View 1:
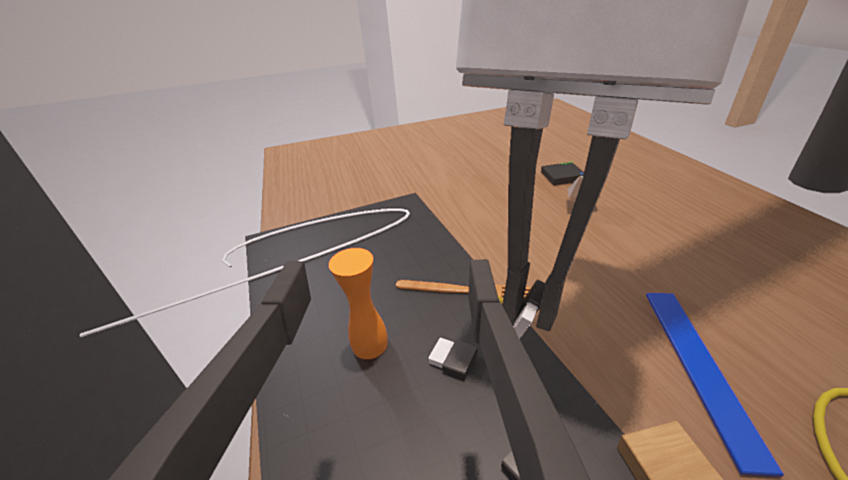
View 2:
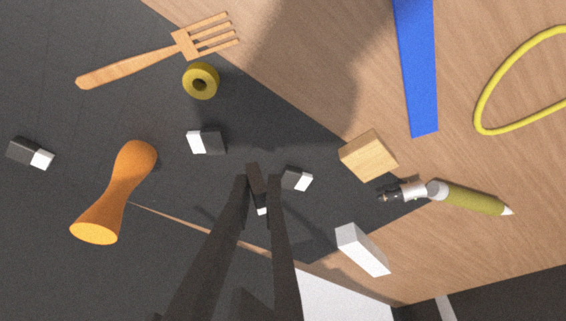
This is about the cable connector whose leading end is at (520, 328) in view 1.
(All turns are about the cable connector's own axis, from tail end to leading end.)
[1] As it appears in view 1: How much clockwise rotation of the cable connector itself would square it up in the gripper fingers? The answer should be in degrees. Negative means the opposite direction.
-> -18

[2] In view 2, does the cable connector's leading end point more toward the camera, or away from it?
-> away

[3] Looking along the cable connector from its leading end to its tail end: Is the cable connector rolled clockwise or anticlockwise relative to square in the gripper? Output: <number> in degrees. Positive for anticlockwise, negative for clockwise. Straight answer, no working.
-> -18

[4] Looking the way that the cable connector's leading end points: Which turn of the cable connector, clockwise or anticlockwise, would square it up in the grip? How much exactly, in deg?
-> clockwise, 18°

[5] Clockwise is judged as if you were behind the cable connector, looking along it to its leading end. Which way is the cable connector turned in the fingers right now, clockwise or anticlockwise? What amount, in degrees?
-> anticlockwise, 18°
